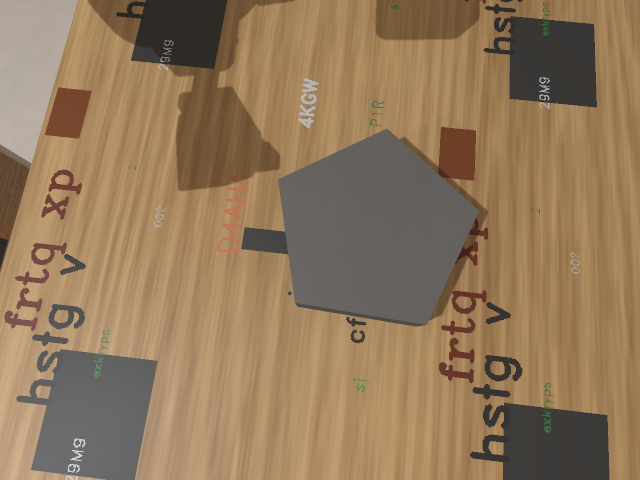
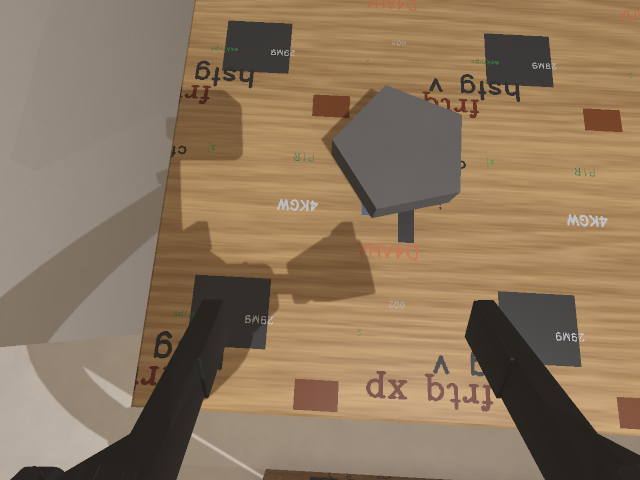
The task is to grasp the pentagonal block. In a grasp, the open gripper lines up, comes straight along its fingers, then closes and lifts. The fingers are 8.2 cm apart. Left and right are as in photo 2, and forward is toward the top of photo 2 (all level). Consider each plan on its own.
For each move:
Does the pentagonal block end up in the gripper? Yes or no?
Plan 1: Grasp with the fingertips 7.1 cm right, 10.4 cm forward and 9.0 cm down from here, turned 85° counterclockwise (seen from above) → Yes
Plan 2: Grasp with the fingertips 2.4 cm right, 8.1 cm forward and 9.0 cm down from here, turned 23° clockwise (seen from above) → No
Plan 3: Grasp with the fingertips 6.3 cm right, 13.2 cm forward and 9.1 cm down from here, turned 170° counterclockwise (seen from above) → No
